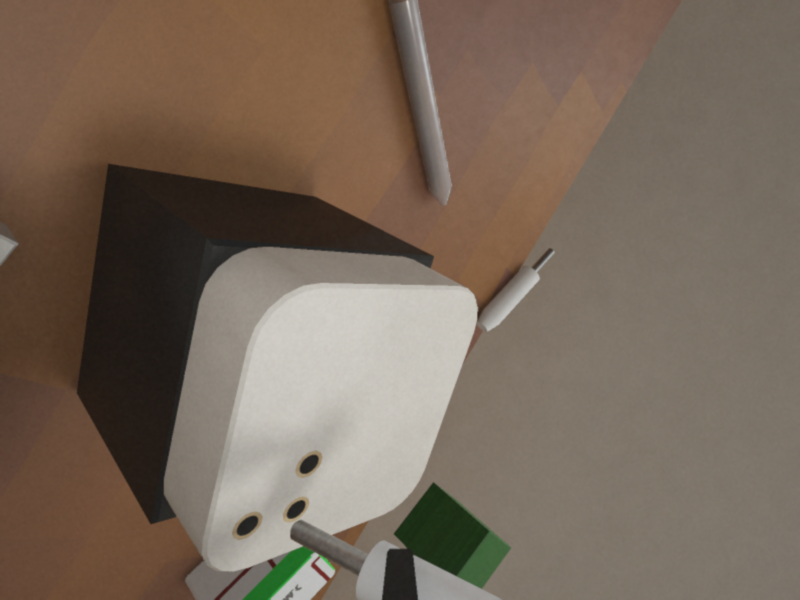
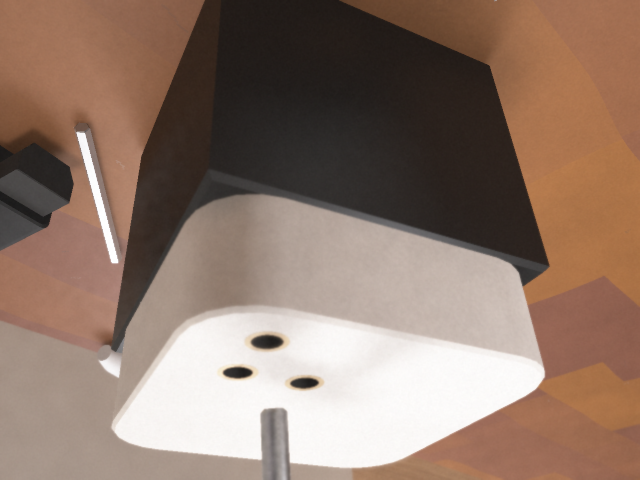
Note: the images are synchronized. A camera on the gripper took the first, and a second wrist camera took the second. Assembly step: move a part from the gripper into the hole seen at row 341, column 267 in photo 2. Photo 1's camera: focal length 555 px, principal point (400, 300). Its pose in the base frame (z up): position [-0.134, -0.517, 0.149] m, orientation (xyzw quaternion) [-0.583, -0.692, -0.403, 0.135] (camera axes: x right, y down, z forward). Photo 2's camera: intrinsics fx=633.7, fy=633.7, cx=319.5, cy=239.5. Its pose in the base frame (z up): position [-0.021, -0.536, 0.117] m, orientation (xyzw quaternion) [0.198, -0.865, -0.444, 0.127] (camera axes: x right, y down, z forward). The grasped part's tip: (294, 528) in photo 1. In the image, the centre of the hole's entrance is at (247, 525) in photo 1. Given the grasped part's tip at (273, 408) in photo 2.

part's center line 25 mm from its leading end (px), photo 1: (406, 588)
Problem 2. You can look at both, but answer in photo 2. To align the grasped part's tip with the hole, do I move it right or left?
left
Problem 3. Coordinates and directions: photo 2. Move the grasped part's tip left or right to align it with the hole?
left
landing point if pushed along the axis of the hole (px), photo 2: (273, 360)
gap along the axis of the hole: 7.4 mm
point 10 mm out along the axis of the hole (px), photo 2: (266, 410)
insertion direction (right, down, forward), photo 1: [-0.66, -0.40, 0.64]
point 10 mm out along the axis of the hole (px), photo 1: (273, 561)
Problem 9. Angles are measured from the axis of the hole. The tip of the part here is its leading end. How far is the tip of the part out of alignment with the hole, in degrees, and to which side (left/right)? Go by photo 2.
2 degrees, left
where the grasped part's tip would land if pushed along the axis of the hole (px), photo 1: (275, 504)
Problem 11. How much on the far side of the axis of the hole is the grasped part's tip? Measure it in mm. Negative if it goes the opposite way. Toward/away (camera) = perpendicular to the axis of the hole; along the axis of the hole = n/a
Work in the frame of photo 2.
6.3
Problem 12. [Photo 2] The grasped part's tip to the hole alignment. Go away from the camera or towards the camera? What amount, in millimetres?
towards, 6.3 mm
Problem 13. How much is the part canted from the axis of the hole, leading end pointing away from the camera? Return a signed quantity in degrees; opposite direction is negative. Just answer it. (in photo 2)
-19
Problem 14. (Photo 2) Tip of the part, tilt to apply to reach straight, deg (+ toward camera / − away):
-19°
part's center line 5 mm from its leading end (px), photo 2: (275, 444)
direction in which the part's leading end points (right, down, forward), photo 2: [-0.06, -0.96, 0.28]
